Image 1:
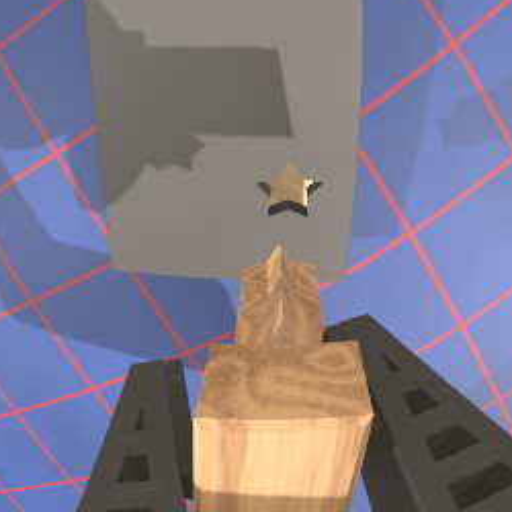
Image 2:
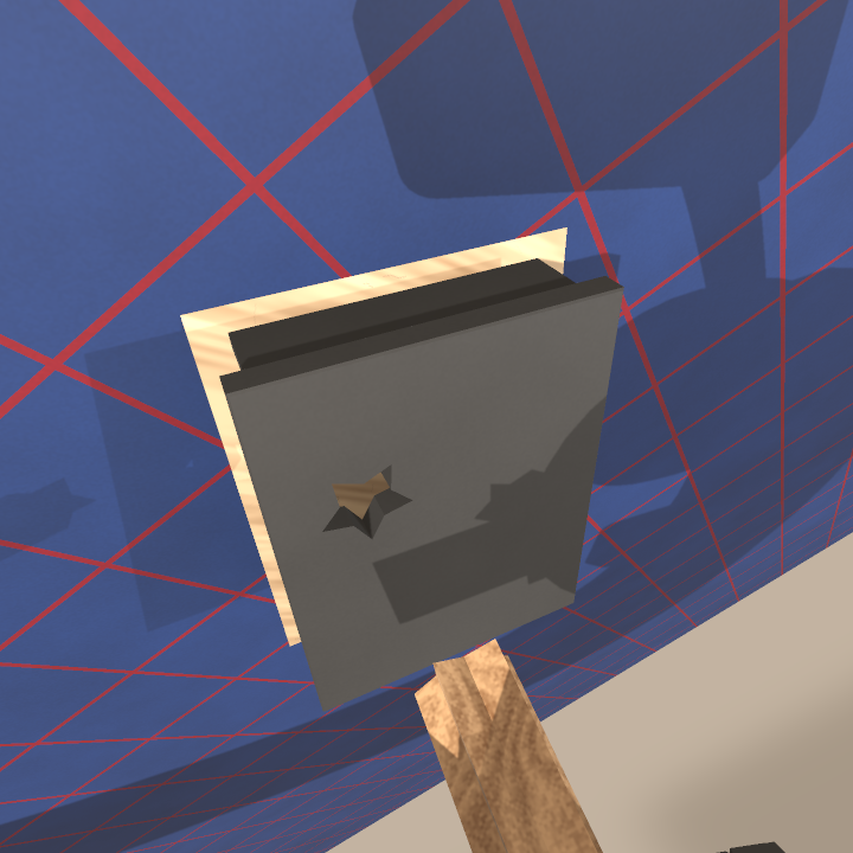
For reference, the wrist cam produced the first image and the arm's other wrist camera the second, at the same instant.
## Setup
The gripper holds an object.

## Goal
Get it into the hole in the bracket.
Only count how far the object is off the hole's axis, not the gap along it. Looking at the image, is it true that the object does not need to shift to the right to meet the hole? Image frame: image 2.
Yes
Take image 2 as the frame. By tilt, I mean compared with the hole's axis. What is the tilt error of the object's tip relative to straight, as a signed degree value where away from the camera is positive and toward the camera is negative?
-9.3°
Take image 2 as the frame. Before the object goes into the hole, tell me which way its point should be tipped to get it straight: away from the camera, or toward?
Away
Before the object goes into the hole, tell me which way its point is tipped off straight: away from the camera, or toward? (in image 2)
Toward
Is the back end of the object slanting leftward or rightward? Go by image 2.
It slants leftward.
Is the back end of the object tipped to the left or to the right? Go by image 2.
left
